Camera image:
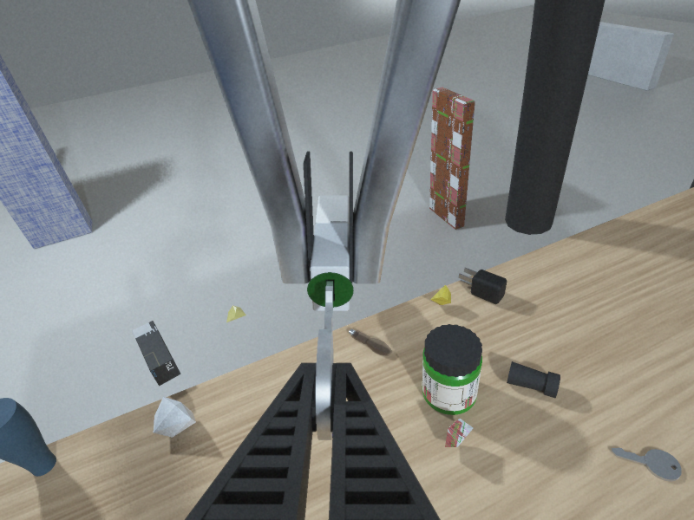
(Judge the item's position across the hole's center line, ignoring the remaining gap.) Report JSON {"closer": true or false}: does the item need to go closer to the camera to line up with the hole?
{"closer": false}
